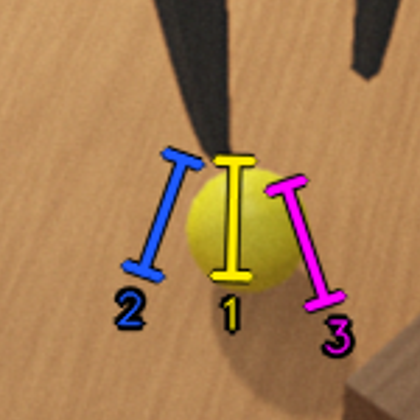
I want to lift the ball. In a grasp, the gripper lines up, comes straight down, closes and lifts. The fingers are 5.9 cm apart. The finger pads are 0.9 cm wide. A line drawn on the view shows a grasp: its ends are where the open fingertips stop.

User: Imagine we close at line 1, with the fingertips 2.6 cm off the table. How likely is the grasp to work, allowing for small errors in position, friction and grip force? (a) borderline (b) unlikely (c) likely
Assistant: c
